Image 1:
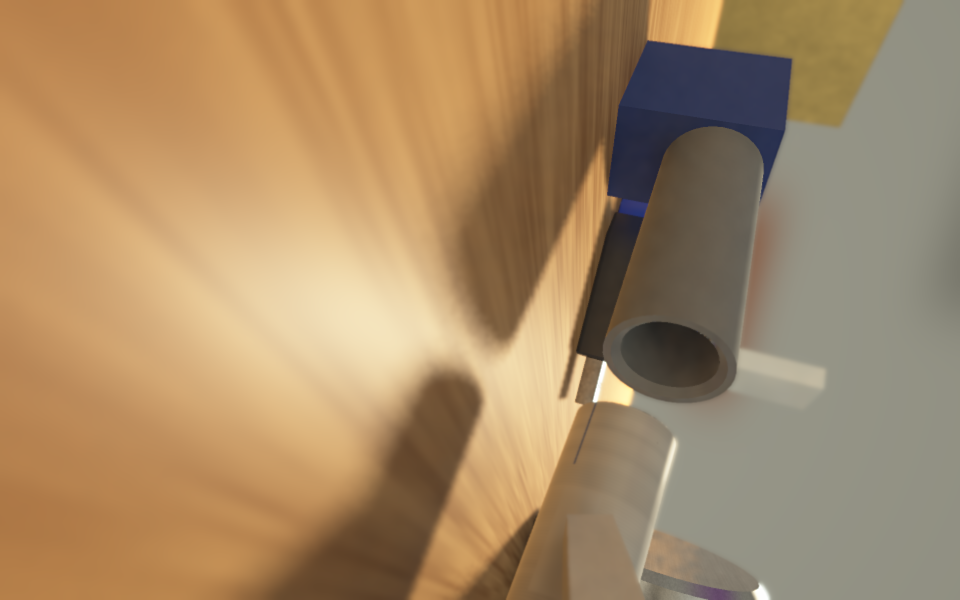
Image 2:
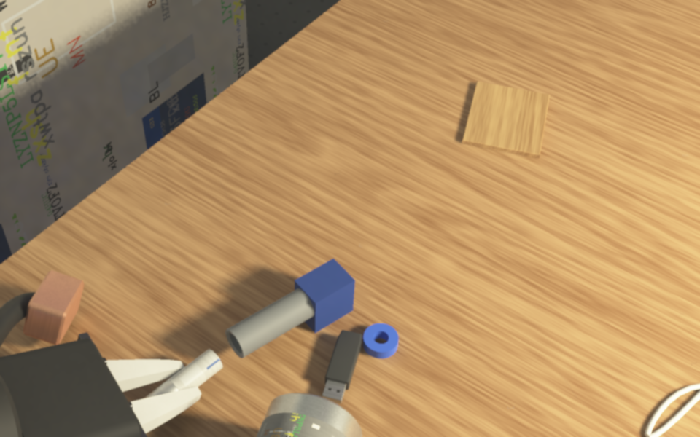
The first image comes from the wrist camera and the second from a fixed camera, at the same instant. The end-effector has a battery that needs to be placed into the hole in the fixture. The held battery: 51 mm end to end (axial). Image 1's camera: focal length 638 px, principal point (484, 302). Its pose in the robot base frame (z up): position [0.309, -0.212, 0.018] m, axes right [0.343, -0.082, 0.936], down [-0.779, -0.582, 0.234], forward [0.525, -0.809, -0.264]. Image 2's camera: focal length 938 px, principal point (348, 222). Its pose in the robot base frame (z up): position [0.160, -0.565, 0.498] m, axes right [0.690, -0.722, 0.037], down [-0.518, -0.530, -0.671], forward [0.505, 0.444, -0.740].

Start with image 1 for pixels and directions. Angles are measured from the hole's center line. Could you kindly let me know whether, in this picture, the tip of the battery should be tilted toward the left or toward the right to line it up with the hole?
The tip should be tilted toward the left.
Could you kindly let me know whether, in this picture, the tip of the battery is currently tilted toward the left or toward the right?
The tip is tilted toward the right.
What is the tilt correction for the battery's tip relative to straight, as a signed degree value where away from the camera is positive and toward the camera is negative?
+7°
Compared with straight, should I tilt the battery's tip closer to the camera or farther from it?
Farther from the camera.
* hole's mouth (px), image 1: (667, 362)
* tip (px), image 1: (625, 428)
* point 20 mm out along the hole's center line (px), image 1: (642, 473)
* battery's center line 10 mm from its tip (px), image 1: (604, 492)
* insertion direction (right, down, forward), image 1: [0.35, -0.69, 0.64]
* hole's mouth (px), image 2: (234, 343)
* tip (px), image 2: (215, 358)
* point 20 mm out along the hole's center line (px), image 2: (206, 360)
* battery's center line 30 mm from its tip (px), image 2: (176, 388)
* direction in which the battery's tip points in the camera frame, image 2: [0.71, -0.53, 0.45]
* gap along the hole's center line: 13.8 mm
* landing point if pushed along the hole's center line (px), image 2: (234, 347)
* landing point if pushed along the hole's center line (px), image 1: (644, 356)
